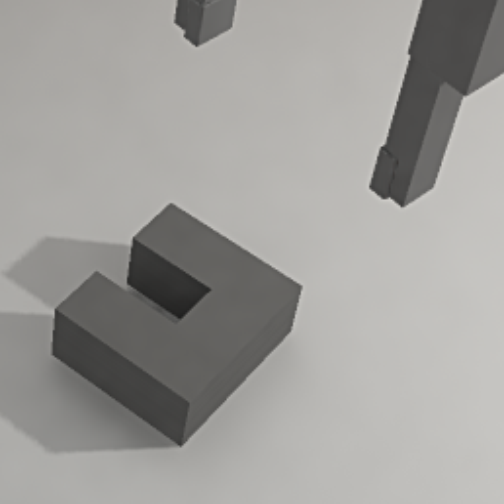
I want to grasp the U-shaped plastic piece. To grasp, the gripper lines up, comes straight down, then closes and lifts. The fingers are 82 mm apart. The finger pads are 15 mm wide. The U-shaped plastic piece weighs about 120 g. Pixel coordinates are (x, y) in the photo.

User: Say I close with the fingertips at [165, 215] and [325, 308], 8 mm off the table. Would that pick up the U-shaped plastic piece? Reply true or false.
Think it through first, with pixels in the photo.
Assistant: Way in: clear.
Between the pads: nothing. They close 3 mm to the side of it.
Answer: false
